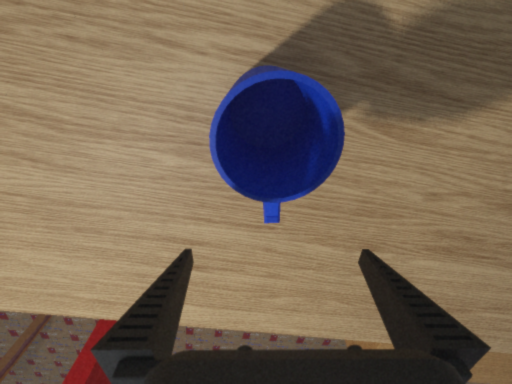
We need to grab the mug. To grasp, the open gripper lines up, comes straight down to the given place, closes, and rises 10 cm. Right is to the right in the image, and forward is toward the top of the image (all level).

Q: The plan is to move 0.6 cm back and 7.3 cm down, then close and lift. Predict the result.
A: It's held firmly, and lifts cleanly.

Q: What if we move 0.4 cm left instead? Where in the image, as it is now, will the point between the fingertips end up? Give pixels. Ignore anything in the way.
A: (269, 255)

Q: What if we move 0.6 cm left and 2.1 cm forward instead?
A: (267, 227)

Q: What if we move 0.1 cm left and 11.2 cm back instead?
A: (269, 354)

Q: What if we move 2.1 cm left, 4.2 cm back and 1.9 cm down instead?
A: (244, 278)

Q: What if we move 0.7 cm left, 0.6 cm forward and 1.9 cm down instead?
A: (263, 227)

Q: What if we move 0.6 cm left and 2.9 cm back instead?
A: (265, 288)

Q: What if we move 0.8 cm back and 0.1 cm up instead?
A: (276, 265)

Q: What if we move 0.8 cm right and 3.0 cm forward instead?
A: (295, 214)
